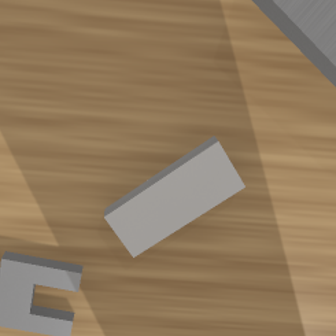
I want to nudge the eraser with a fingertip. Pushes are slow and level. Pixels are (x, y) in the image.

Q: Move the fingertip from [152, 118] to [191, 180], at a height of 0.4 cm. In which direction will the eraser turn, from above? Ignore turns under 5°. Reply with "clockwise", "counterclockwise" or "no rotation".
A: clockwise
